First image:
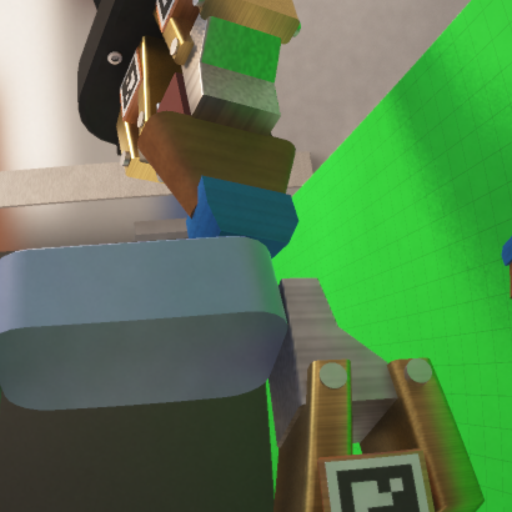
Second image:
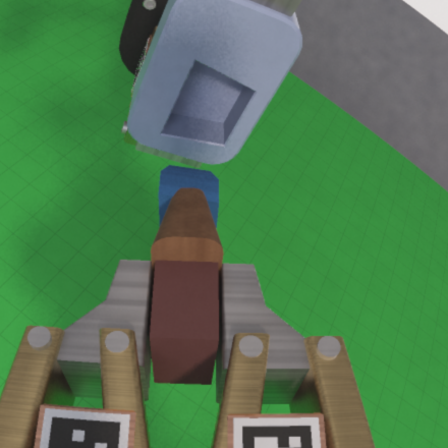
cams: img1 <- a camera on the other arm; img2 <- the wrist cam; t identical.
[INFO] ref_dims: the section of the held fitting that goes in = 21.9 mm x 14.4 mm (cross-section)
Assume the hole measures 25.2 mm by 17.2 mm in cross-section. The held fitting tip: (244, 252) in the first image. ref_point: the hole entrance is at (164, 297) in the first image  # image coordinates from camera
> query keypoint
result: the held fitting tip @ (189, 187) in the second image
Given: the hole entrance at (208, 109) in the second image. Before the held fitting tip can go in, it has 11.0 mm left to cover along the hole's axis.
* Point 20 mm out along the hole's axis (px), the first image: (154, 219)
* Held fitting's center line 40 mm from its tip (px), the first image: (214, 127)
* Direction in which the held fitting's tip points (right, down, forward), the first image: [0.08, 0.79, -0.61]
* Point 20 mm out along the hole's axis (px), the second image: (208, 162)
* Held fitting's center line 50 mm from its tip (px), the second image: (183, 361)
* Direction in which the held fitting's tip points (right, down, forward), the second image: [0.02, -0.78, 0.63]
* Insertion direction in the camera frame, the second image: [0.03, -0.78, 0.63]
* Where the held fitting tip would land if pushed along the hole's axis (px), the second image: (190, 159)
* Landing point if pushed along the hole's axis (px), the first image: (254, 296)
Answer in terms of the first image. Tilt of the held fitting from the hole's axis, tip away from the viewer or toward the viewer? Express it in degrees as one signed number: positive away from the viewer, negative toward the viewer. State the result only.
-1
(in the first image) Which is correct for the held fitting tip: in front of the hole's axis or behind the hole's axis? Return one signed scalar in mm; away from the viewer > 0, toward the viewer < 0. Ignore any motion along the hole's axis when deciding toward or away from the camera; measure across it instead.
5.4
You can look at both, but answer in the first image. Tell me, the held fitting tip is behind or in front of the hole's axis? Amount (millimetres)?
Behind, 5.4 mm
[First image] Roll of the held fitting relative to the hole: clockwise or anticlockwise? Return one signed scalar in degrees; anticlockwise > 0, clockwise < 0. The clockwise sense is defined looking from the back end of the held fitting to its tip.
19
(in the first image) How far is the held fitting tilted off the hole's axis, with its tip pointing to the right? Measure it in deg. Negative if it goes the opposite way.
0
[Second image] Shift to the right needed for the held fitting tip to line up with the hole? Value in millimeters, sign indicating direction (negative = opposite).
4.4
